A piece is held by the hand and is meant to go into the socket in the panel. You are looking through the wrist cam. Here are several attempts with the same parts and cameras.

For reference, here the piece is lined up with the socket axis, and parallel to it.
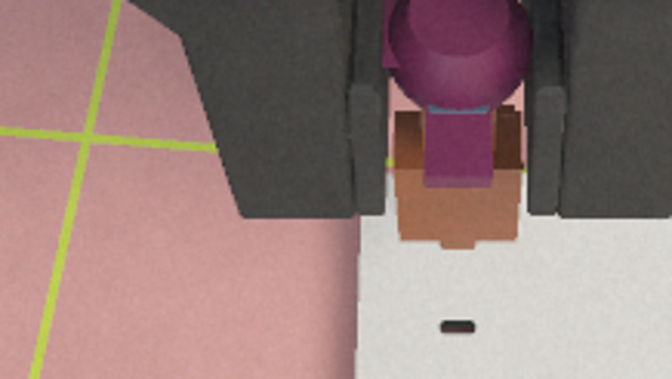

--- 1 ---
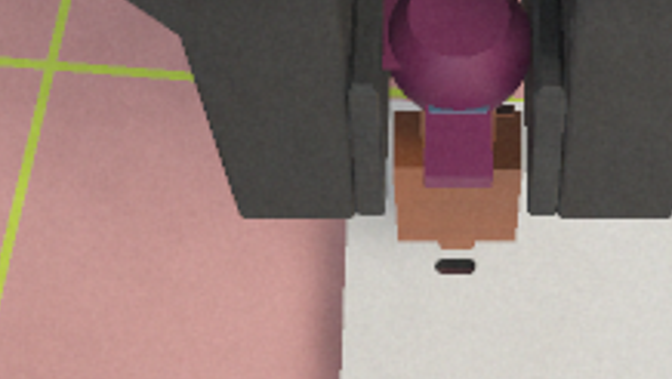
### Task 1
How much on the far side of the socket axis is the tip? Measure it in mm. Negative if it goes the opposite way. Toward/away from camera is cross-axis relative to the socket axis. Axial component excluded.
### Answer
0.0
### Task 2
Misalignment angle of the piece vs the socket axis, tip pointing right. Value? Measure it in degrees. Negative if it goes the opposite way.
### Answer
-0.1
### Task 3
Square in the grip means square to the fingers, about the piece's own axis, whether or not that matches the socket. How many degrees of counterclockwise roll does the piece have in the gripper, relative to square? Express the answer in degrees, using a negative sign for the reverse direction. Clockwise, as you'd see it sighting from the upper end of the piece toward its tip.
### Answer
0.0
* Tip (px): (456, 245)
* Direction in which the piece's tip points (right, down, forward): [-0.02, 0.46, 0.89]

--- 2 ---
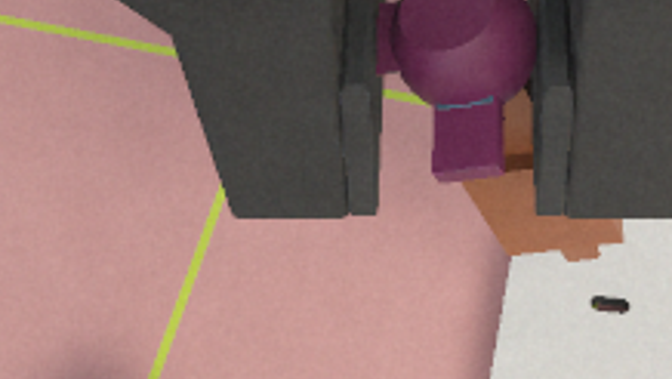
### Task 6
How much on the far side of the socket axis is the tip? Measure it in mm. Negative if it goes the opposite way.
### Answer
-0.6
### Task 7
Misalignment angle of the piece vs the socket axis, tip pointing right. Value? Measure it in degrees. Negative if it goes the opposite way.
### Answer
10.9
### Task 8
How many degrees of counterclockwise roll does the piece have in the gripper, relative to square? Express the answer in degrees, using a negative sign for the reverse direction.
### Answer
-0.5
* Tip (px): (582, 256)
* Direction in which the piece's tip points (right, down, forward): [0.27, 0.49, 0.83]

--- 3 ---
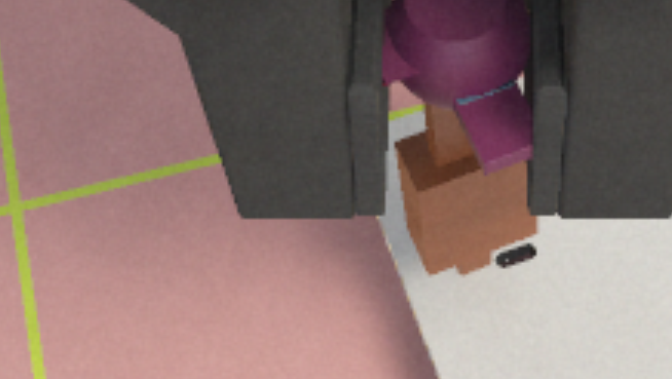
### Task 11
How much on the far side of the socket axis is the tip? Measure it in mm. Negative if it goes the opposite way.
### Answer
-1.2
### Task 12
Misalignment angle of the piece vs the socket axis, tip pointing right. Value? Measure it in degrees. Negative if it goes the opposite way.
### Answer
1.0
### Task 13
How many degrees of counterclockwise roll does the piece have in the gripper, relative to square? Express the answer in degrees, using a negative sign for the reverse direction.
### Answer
22.4
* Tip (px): (474, 266)
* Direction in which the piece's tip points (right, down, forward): [0.02, 0.53, 0.85]
